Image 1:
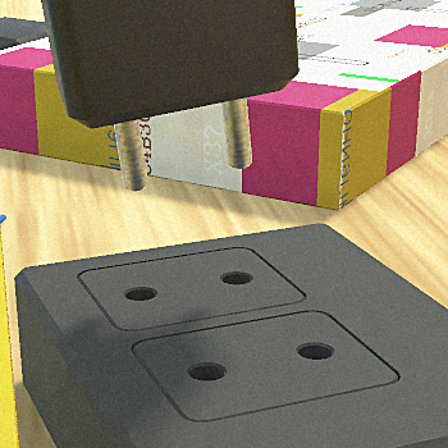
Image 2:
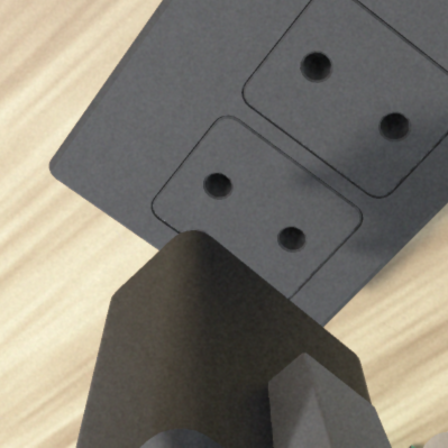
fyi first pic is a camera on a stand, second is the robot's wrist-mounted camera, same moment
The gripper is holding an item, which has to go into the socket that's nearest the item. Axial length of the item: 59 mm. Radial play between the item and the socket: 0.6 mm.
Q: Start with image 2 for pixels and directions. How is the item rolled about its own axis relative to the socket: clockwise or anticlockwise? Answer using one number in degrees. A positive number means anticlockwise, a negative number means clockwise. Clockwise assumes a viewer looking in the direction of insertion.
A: -9
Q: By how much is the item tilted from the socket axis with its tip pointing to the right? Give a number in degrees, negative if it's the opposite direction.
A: -11
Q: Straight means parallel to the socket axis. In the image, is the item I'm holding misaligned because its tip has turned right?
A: No
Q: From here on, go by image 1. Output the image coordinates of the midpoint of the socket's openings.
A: [189, 285]
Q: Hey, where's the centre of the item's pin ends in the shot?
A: [188, 175]
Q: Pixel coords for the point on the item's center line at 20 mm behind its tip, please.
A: [175, 69]
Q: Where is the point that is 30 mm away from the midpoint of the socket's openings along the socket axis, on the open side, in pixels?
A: [187, 127]
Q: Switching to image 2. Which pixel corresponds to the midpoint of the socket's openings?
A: [255, 212]
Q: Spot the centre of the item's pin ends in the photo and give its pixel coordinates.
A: [237, 270]
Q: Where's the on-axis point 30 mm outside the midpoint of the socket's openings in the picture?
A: [228, 300]
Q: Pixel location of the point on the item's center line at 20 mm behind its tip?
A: [240, 344]
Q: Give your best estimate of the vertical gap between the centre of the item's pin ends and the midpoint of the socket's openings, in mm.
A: 21.2 mm
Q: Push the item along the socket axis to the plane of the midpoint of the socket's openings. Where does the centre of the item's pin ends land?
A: [255, 212]
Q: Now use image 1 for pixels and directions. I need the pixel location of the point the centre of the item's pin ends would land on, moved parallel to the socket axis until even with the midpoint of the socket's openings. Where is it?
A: [190, 285]
